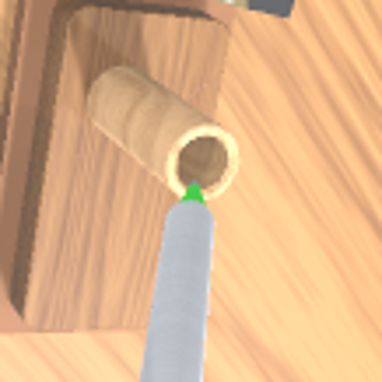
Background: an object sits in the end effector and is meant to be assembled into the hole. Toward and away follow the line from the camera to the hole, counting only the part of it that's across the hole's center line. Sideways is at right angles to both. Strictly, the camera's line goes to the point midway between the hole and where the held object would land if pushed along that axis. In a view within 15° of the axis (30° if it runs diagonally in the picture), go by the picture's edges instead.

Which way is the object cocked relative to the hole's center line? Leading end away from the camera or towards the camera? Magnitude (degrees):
away, 21°
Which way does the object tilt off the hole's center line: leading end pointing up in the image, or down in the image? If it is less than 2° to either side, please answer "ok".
up
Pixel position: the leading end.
[195, 181]
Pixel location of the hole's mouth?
[204, 164]
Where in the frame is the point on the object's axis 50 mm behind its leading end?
[180, 299]
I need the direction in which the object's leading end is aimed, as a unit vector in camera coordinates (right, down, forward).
[0.00, -0.41, 0.91]
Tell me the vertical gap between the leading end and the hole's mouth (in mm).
2.0 mm
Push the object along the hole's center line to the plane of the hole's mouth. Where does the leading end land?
[190, 177]
